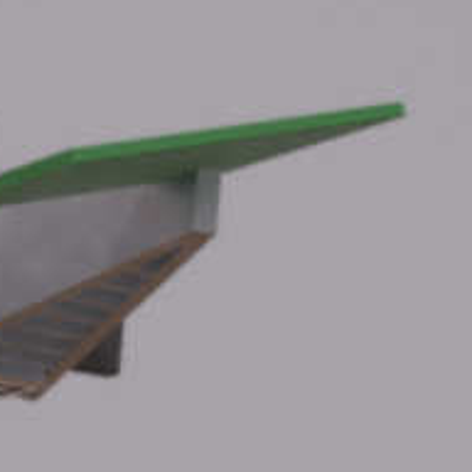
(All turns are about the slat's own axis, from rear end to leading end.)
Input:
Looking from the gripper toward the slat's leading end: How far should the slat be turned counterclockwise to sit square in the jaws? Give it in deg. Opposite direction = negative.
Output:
18
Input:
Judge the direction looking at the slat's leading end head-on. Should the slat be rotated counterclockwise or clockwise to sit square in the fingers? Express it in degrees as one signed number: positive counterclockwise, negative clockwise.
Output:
-18
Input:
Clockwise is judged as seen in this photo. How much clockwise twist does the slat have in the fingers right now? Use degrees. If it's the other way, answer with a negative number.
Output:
-18
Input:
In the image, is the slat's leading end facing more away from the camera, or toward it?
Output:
toward
